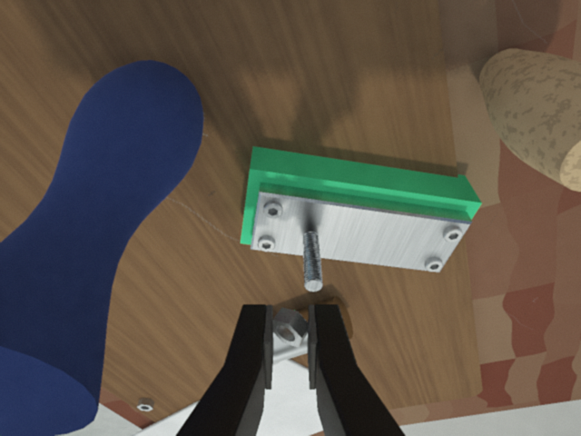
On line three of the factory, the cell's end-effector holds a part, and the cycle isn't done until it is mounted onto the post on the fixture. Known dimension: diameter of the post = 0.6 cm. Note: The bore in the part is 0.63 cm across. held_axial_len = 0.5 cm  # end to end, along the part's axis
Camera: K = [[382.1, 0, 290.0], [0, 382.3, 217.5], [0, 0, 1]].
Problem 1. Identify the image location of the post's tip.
(313, 286)
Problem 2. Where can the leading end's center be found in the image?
(294, 320)
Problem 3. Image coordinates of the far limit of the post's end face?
(313, 291)
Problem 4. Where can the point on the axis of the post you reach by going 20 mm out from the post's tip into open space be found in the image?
(316, 342)
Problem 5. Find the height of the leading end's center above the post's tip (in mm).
13.9 mm
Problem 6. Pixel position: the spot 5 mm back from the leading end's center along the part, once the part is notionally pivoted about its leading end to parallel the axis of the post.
(295, 335)
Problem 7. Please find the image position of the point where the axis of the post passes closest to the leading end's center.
(315, 323)
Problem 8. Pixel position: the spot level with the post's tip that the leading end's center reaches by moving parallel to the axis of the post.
(294, 283)
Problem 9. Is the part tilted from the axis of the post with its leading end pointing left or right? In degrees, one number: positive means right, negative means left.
31
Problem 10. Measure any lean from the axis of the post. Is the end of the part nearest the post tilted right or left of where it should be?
right
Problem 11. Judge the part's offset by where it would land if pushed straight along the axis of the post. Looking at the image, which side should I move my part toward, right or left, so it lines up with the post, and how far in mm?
Right, 6.0 mm
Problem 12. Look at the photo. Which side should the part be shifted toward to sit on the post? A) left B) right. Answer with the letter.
B
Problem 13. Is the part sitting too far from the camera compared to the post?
No
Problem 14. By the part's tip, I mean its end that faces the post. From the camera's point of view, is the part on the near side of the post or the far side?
The near side.
